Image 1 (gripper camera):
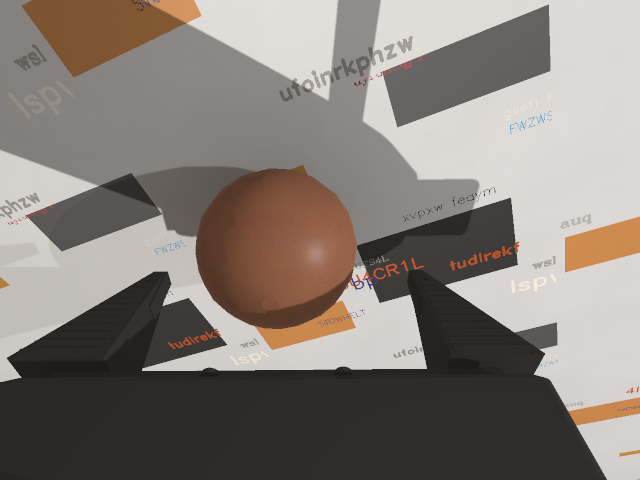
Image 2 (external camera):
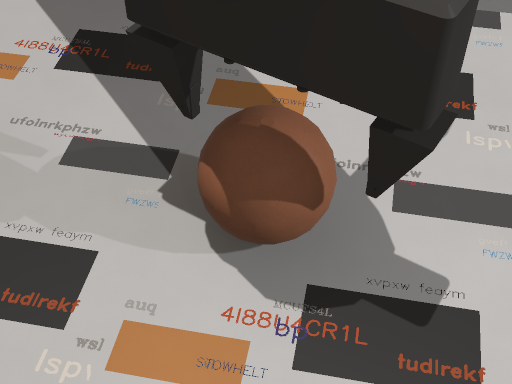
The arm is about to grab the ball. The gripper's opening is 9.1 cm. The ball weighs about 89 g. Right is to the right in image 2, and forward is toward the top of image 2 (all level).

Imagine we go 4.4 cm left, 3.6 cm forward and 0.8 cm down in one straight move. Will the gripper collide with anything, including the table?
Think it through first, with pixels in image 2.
Path of the gripper's tip: [277, 151] to [188, 114]
Height above the table: 5.1 cm to 4.3 cm
After 2.4 cm, a finger hits the ball at [324, 170].
Answer: Yes.
